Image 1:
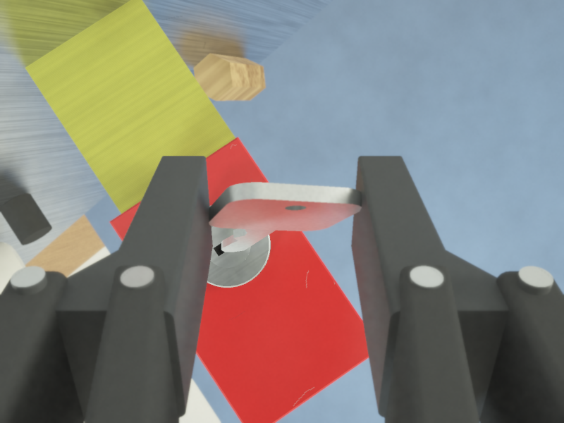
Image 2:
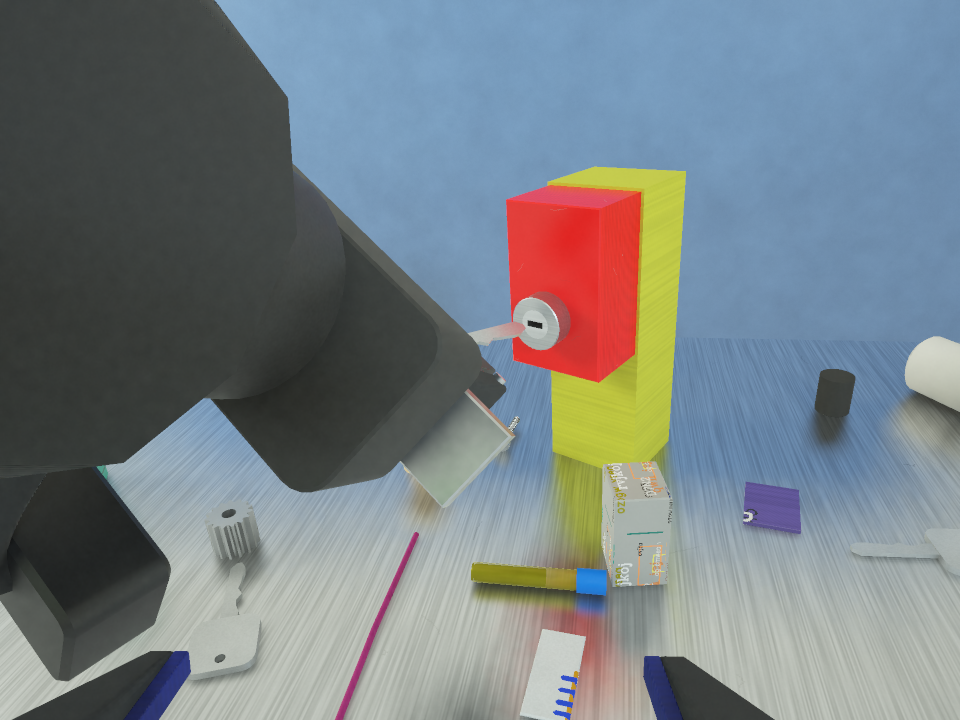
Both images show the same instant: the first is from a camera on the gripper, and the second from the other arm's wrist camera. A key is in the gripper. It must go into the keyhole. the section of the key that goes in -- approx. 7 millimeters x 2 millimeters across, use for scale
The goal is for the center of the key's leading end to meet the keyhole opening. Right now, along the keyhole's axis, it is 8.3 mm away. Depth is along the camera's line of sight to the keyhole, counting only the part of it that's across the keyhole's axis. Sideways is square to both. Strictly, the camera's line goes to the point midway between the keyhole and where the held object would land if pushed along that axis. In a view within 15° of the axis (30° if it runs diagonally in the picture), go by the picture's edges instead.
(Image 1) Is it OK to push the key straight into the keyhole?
Not yet. Tilt the key's rear end 17 degrees left and 8 degrees down in the image, pivoting on its tip. Roll it 34 degrees counterclockwise, as seen from its rear end. Move the key 0.8 mm left and 1.2 mm up in the image. Then push it straight in.
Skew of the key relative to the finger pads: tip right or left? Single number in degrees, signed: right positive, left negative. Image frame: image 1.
-18
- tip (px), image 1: [228, 248]
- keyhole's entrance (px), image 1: [227, 244]
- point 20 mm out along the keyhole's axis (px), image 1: [221, 242]
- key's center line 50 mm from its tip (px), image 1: [288, 204]
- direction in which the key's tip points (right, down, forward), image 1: [-0.31, 0.22, 0.92]
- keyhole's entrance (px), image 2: [535, 324]
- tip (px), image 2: [523, 327]
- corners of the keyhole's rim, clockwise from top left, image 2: [527, 319], [542, 323], [542, 329], [527, 325]
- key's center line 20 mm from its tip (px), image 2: [484, 338]
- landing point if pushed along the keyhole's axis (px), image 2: [534, 321]
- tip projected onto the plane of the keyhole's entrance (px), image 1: [230, 248]
